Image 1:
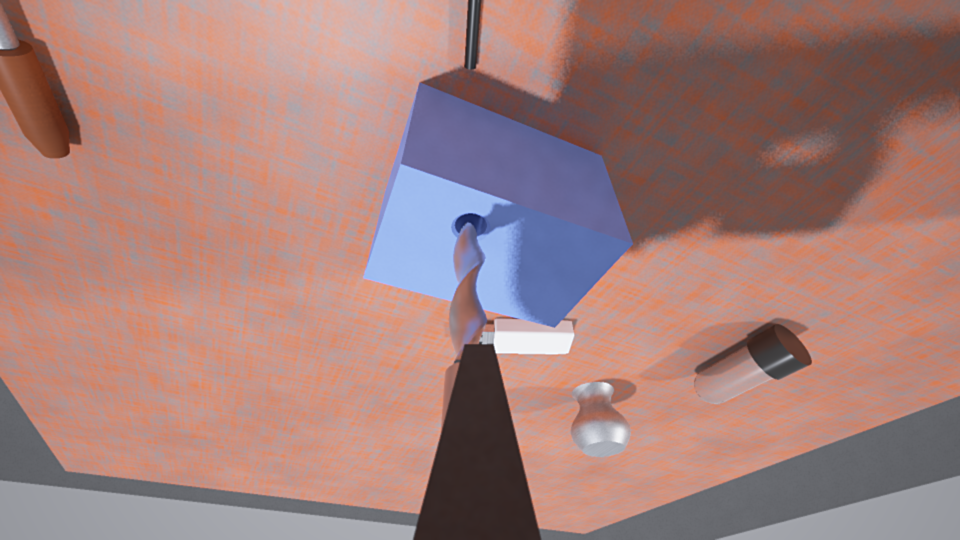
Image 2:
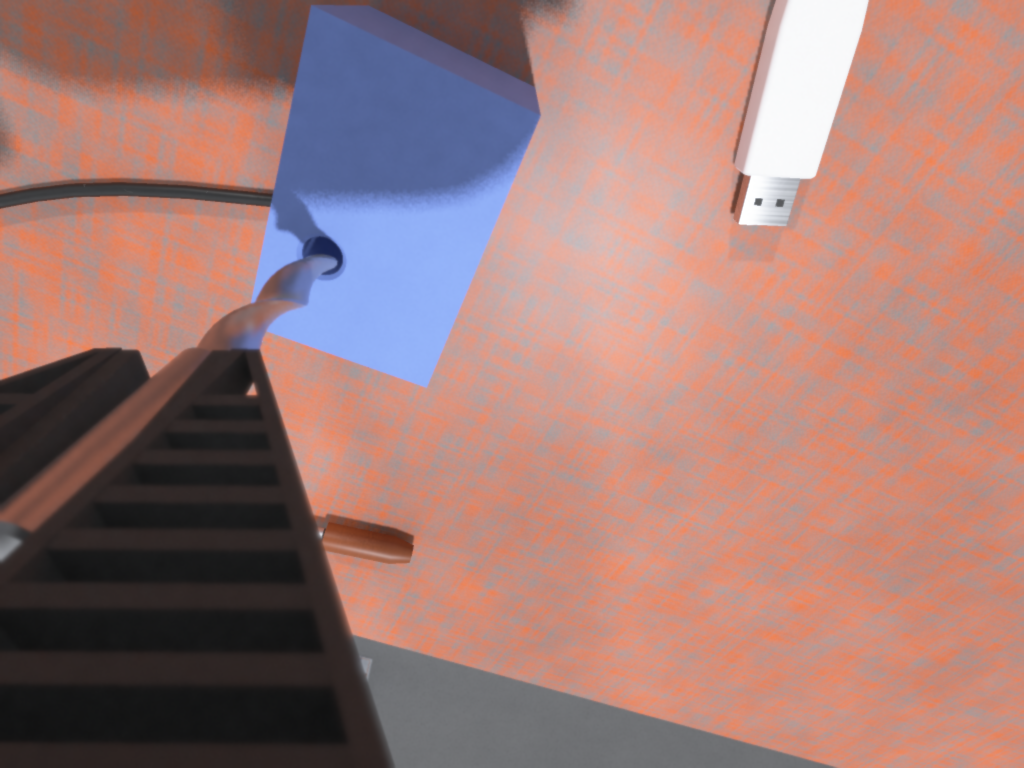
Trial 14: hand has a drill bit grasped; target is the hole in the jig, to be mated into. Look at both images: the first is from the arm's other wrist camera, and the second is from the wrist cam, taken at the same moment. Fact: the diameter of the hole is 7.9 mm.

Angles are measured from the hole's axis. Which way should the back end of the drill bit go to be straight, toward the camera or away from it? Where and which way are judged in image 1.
Away from the camera, by 5°.
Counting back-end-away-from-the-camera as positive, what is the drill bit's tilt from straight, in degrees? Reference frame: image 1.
-5 degrees
